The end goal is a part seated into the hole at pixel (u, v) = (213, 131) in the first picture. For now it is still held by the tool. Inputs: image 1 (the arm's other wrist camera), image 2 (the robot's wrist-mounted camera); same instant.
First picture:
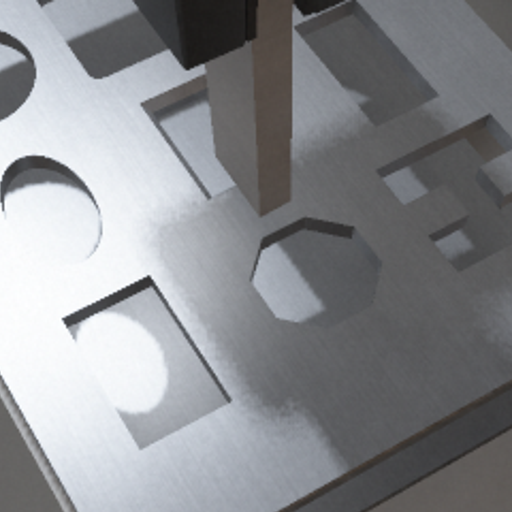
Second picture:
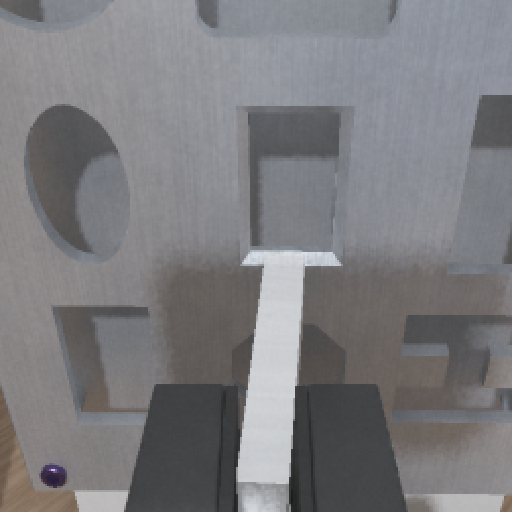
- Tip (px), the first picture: [252, 178]
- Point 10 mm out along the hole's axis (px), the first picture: [211, 85]
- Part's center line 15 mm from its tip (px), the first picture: [248, 110]
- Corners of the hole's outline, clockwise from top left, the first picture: [151, 105], [214, 76], [277, 158], [211, 190]
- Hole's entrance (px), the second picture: [293, 191]
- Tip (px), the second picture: [284, 294]
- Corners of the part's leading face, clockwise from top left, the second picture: [265, 252], [304, 254], [301, 332], [265, 330]
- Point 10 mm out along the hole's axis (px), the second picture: [293, 226]
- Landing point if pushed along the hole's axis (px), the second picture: [284, 280]
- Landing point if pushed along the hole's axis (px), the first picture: [252, 194]
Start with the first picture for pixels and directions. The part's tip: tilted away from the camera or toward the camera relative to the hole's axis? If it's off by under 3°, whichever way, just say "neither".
neither
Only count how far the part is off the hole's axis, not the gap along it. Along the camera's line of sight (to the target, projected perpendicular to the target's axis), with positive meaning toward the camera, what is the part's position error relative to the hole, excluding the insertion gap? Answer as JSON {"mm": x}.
{"mm": 13.7}
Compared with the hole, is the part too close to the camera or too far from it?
Too close
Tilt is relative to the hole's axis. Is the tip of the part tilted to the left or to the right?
The tip is tilted to the right.
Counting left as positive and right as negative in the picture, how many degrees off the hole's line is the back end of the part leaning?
3°
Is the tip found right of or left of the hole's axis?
Right
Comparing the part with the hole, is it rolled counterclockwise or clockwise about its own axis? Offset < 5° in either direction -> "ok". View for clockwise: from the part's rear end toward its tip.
ok
